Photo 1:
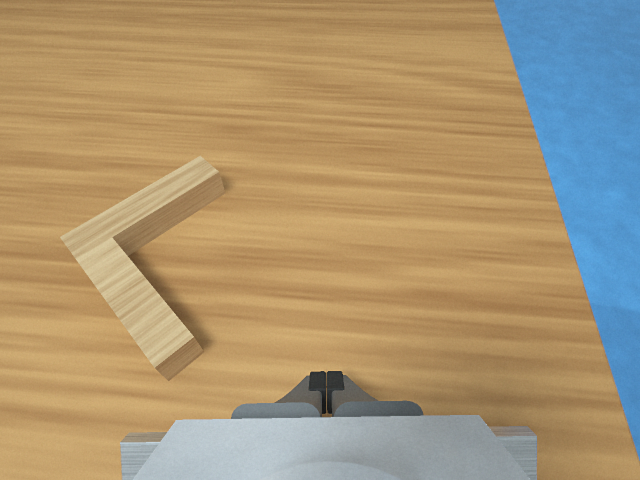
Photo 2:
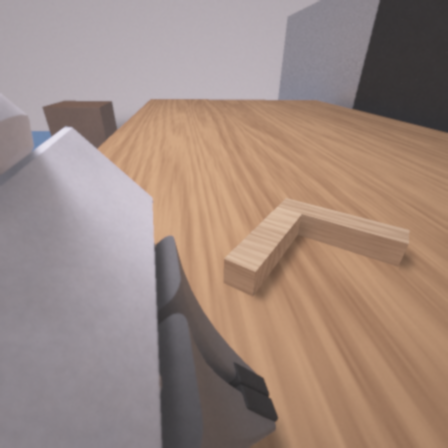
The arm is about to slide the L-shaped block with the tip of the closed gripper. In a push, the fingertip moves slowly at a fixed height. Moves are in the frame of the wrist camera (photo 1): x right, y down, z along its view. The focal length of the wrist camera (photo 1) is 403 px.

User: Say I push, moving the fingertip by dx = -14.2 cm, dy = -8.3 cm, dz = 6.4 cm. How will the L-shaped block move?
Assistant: It slides along with almost no turn.

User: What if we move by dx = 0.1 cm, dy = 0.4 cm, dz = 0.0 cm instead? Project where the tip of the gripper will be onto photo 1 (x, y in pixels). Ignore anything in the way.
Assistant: (329, 390)
